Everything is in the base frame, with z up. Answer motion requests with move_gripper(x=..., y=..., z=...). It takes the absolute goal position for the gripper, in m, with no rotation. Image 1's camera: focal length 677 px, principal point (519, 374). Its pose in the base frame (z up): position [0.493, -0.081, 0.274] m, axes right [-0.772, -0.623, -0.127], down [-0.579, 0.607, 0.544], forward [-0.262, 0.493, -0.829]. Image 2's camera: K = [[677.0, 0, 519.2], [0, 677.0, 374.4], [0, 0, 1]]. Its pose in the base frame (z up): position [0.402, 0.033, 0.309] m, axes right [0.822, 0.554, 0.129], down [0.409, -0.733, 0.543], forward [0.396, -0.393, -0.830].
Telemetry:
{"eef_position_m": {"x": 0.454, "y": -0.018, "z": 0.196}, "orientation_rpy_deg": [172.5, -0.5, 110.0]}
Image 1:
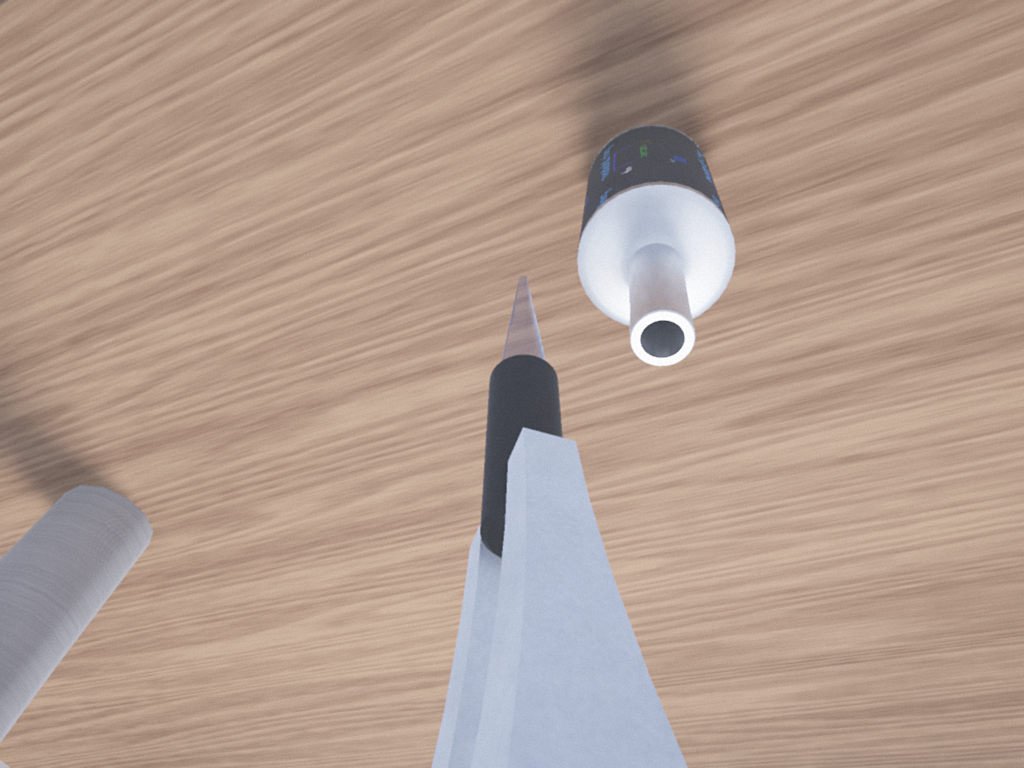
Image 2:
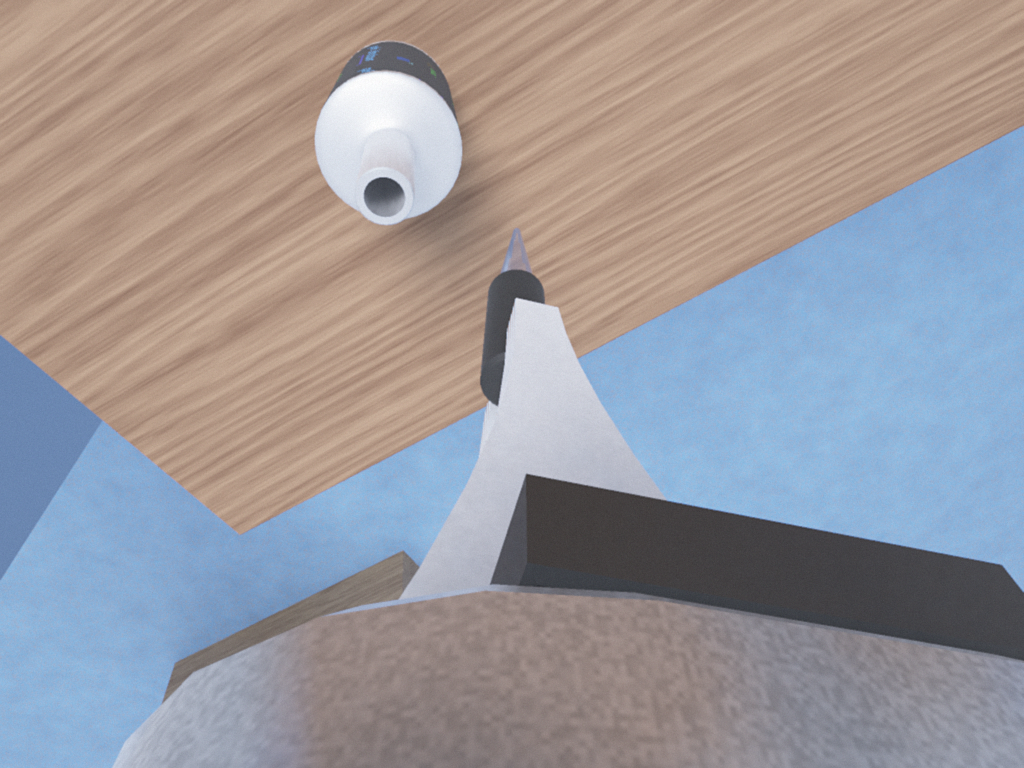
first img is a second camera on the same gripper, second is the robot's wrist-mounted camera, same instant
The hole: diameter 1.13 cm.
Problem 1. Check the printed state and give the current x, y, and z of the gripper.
{"x": 0.454, "y": -0.018, "z": 0.196}

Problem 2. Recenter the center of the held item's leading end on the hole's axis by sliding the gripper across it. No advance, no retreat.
move_gripper(x=0.417, y=-0.029, z=0.196)
